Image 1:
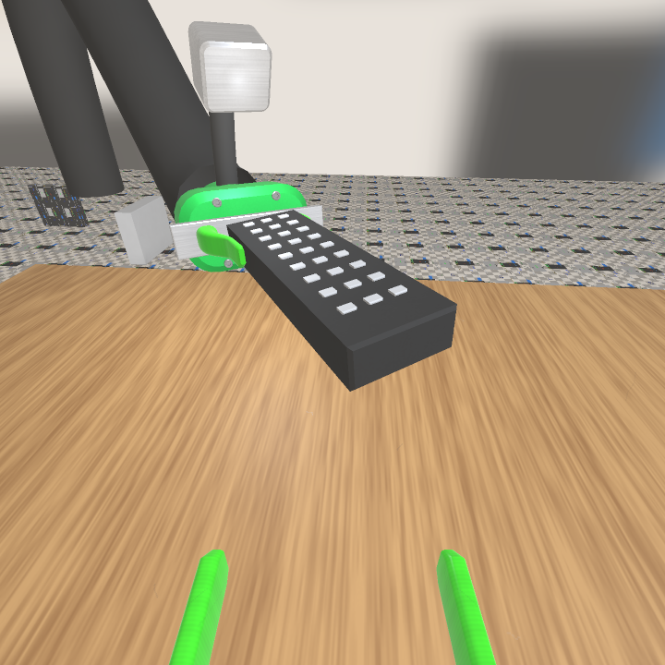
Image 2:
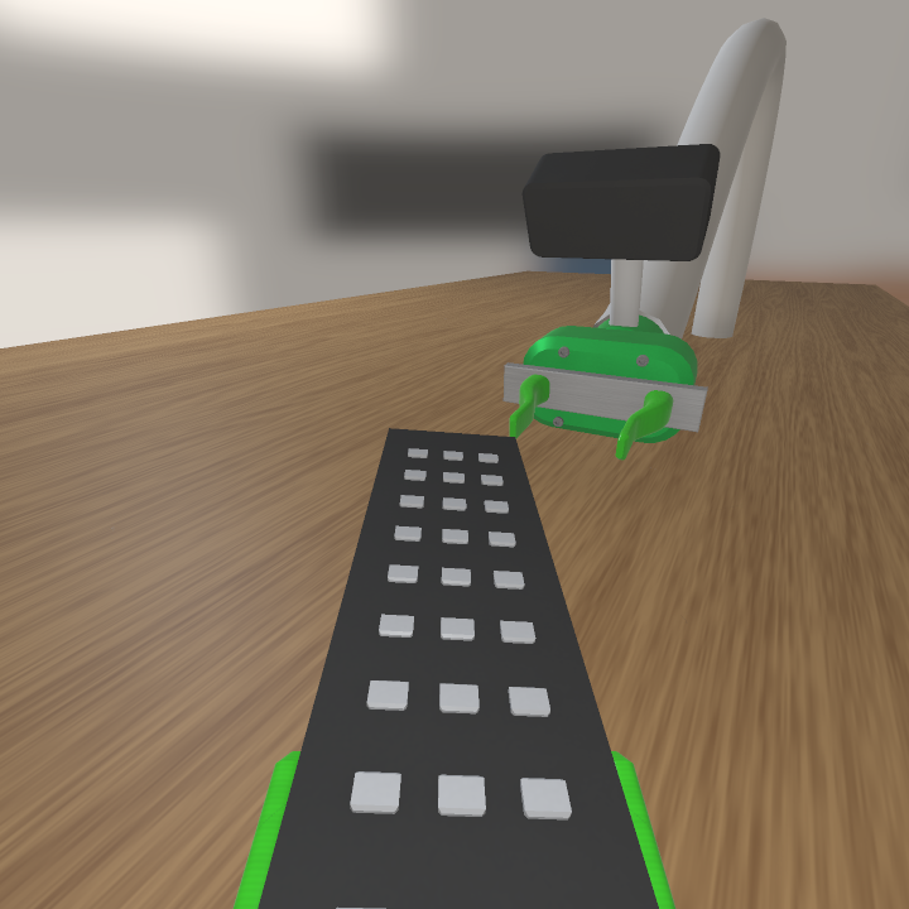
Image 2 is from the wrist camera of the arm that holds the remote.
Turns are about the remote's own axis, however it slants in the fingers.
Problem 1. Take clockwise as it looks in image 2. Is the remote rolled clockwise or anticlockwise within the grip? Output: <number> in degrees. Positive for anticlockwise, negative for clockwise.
-5

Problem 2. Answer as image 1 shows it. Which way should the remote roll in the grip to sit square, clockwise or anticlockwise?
clockwise
